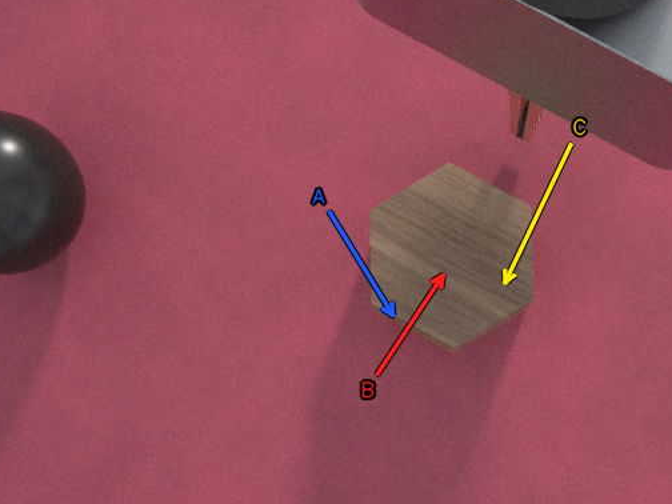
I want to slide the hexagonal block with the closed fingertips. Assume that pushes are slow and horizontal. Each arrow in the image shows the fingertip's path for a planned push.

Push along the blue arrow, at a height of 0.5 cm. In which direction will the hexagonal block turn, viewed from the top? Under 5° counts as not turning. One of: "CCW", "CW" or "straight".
CCW
